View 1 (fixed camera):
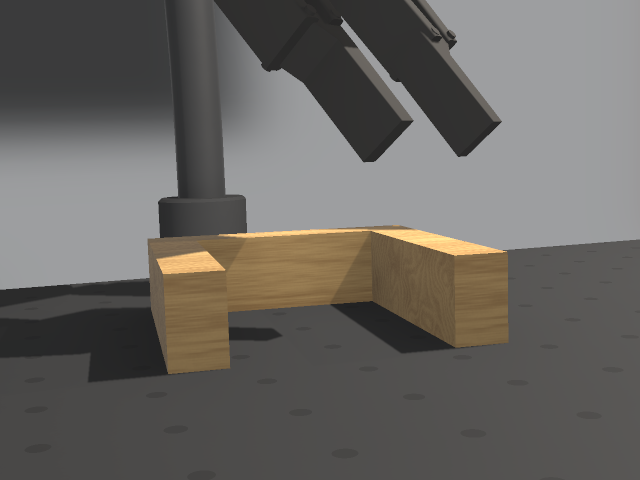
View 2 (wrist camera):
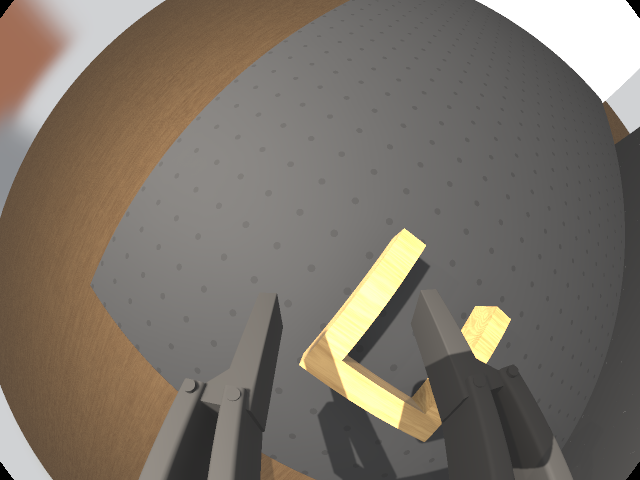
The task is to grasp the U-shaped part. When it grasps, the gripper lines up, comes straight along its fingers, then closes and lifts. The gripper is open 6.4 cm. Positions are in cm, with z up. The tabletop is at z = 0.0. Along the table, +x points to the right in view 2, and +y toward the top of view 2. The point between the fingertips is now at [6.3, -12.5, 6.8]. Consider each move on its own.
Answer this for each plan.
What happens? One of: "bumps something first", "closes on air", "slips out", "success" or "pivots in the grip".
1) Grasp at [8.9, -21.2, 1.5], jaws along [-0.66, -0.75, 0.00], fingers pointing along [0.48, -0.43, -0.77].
success
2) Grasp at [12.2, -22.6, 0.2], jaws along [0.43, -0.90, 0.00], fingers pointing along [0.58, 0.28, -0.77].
bumps something first
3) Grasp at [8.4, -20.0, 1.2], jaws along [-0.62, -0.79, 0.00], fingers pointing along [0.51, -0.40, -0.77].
success
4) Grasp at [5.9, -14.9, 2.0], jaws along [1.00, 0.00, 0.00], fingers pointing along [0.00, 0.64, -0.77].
success
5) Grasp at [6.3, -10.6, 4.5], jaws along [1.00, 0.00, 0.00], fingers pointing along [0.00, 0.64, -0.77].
closes on air
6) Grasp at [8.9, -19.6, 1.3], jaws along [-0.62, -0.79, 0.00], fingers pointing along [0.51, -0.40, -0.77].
success
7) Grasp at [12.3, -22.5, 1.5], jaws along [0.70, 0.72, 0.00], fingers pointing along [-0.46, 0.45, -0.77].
bumps something first
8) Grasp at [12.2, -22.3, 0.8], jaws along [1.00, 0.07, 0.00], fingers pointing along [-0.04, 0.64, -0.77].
slips out
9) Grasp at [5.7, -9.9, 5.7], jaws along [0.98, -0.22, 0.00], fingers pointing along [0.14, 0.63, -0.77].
closes on air
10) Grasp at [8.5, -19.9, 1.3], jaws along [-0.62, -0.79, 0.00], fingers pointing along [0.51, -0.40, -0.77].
success
